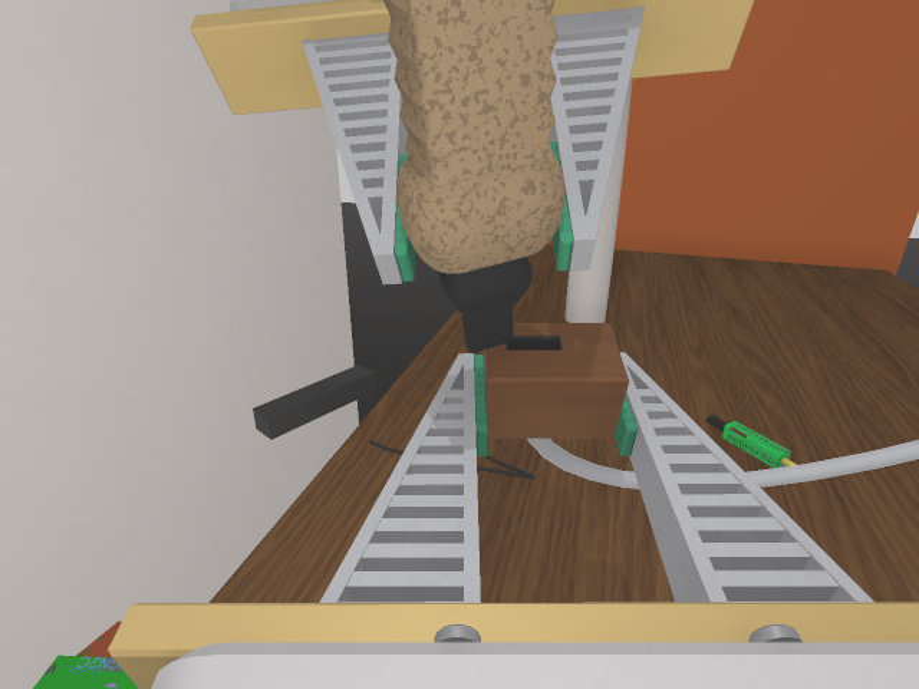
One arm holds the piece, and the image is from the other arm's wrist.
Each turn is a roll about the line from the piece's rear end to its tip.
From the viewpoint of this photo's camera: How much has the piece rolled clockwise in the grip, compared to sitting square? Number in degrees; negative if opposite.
-18.9

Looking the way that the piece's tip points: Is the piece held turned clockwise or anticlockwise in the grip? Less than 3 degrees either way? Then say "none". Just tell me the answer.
Anticlockwise

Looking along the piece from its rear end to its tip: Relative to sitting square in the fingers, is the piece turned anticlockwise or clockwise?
Anticlockwise

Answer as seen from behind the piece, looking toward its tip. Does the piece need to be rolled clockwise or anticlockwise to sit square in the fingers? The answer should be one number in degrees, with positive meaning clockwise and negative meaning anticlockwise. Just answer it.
+18.9
